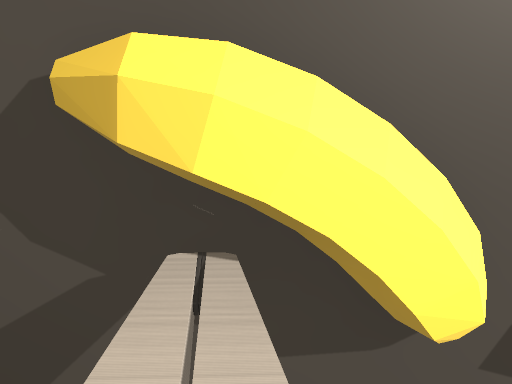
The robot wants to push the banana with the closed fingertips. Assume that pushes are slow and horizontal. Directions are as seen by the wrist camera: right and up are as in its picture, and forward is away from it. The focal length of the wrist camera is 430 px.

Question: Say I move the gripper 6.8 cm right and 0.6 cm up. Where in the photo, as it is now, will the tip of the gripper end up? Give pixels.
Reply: (456, 233)

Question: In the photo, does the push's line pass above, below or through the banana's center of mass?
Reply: Below it

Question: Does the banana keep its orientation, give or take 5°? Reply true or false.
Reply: false
